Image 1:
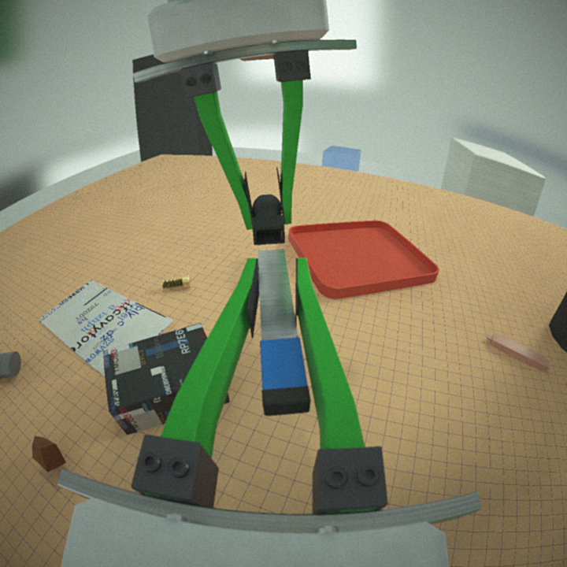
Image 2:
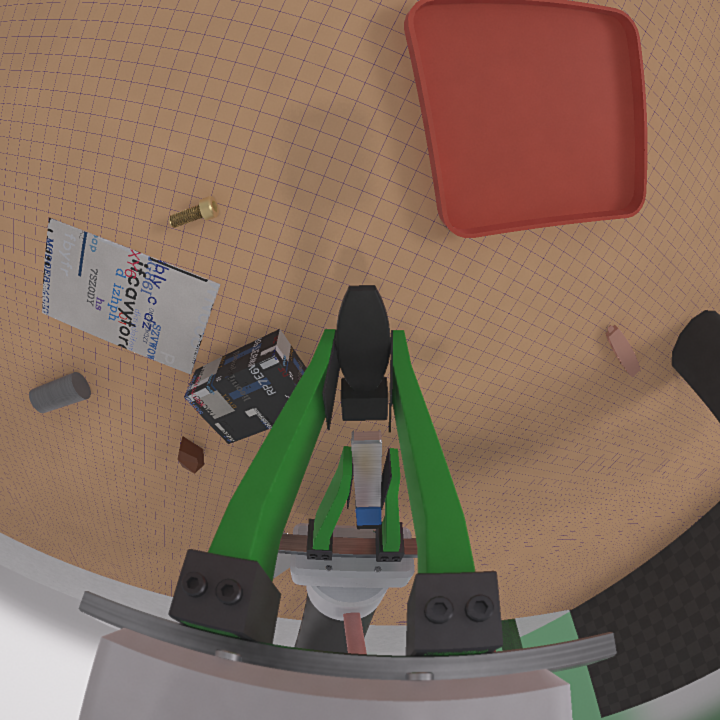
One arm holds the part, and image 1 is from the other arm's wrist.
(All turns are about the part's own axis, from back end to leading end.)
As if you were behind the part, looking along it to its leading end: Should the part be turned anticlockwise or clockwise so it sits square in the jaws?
clockwise
